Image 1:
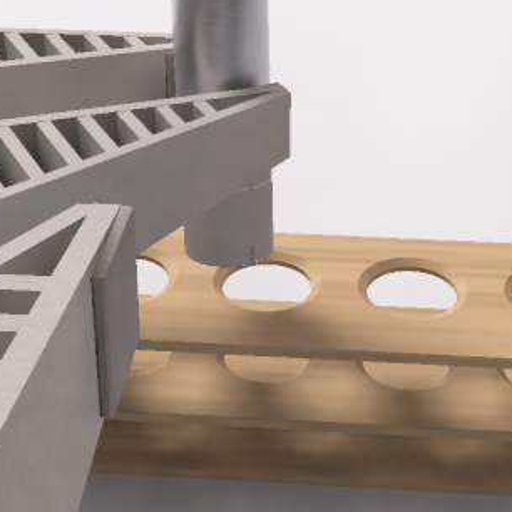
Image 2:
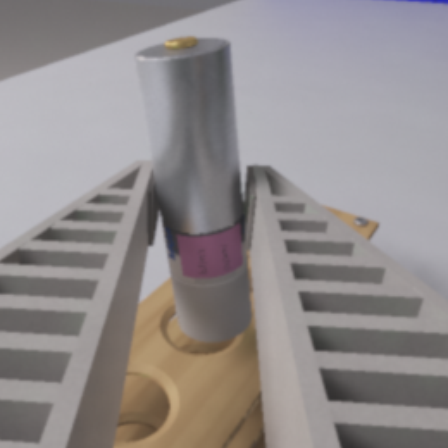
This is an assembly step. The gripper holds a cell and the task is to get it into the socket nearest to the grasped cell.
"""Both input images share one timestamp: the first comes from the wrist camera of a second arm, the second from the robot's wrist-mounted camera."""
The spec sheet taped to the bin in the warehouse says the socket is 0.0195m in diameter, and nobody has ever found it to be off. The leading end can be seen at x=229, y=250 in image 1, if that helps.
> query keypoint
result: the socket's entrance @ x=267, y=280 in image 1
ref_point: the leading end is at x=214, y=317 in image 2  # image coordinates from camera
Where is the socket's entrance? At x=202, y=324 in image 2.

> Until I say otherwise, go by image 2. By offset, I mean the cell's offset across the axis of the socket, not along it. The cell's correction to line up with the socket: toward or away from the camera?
Away
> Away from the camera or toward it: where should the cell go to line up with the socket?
Away from it
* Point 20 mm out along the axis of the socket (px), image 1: x=267, y=200
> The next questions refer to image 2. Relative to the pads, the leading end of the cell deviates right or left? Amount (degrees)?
Right, 8.6 degrees
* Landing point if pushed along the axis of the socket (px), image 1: x=230, y=299
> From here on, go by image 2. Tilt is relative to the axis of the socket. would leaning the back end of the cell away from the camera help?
no
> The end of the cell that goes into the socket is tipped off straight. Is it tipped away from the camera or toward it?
toward
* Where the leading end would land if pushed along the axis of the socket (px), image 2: x=212, y=353
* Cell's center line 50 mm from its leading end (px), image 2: x=191, y=122
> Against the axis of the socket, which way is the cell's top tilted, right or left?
Left
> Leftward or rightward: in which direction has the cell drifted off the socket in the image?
Rightward
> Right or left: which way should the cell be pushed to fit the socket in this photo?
It should be pushed to the left.
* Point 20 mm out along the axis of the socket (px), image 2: x=205, y=266
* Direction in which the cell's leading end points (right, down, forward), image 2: [0.13, 0.89, 0.44]
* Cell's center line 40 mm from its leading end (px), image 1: x=221, y=58
